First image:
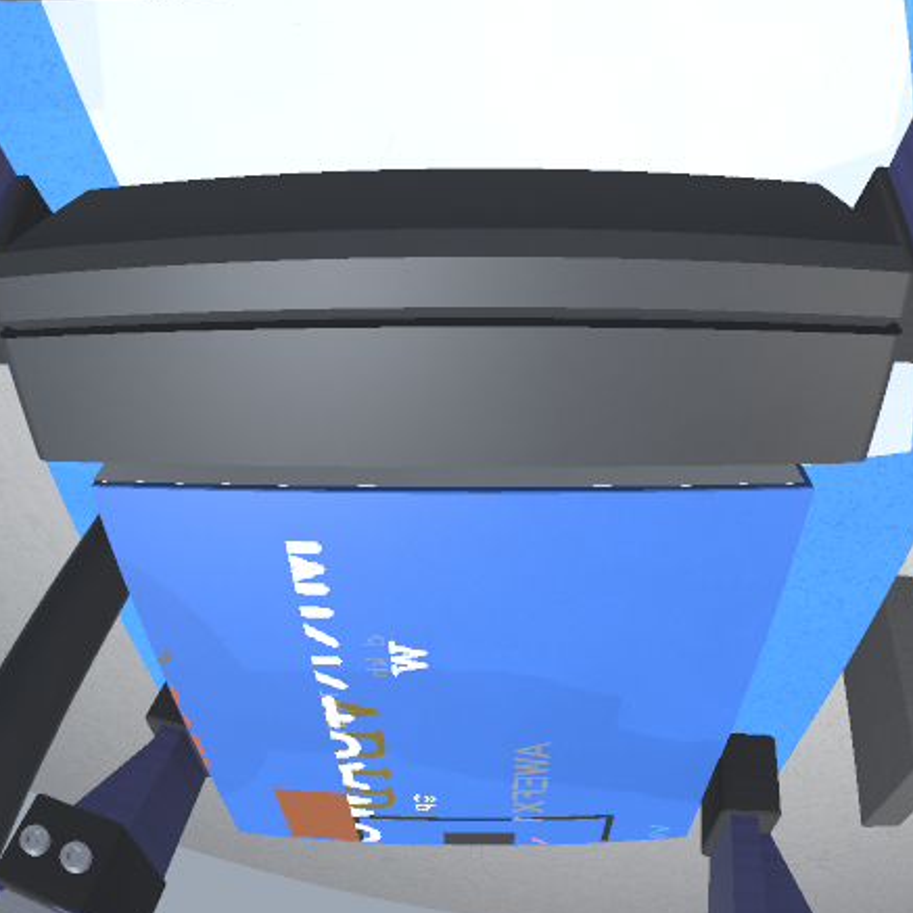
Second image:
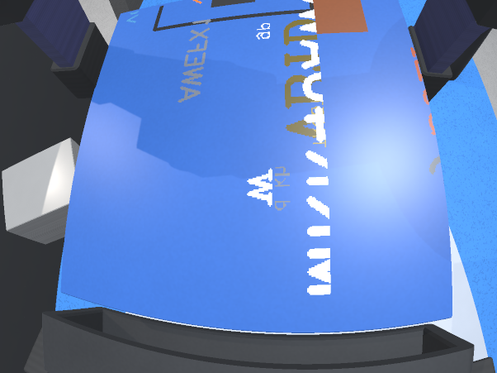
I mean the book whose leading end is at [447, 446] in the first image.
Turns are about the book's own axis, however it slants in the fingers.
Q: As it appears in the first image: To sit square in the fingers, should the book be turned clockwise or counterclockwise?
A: clockwise
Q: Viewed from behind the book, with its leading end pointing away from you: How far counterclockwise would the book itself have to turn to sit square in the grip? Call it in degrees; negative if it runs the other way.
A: 10
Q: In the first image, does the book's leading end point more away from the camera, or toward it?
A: toward
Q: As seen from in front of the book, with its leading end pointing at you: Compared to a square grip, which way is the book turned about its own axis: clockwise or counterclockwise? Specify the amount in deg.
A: 10° counterclockwise
